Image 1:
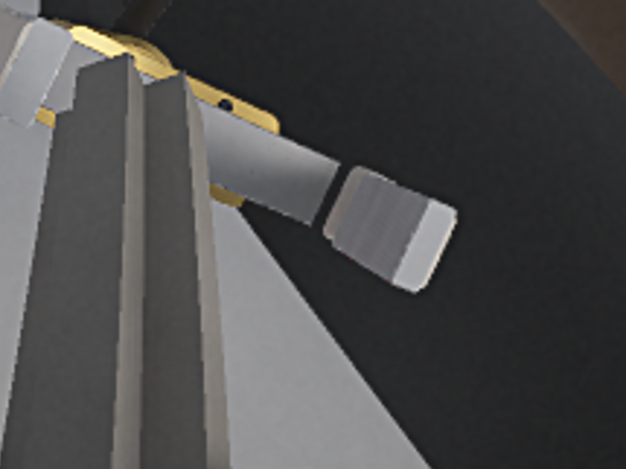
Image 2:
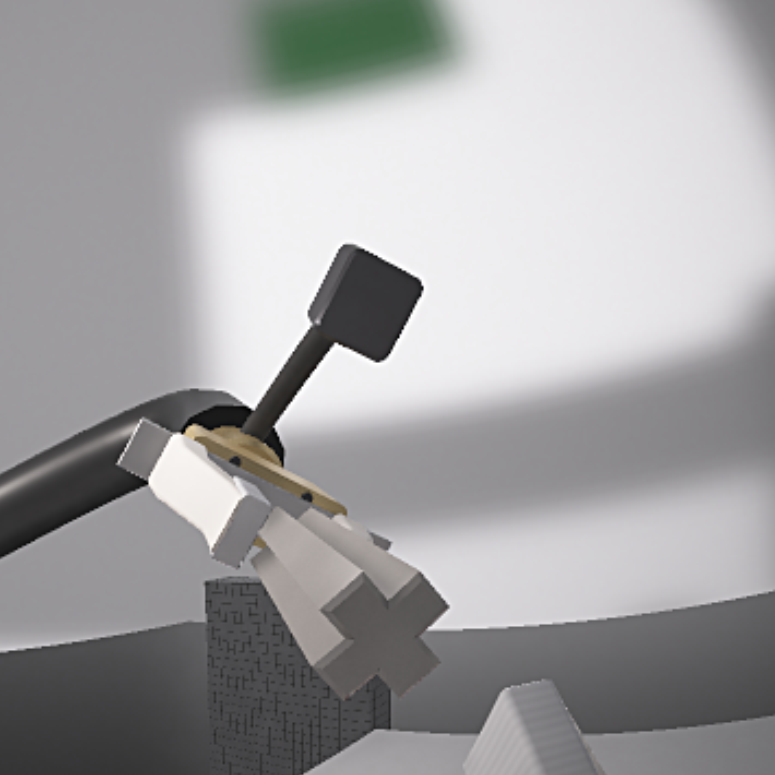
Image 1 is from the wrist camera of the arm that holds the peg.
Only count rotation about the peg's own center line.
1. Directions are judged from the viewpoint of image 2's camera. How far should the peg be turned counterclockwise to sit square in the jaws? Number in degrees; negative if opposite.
22
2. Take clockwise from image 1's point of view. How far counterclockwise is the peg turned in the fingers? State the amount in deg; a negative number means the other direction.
22
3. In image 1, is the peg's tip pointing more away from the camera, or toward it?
Away
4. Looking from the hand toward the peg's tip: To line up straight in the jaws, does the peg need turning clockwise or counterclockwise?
Clockwise
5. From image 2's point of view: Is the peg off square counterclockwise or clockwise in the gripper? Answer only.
Clockwise
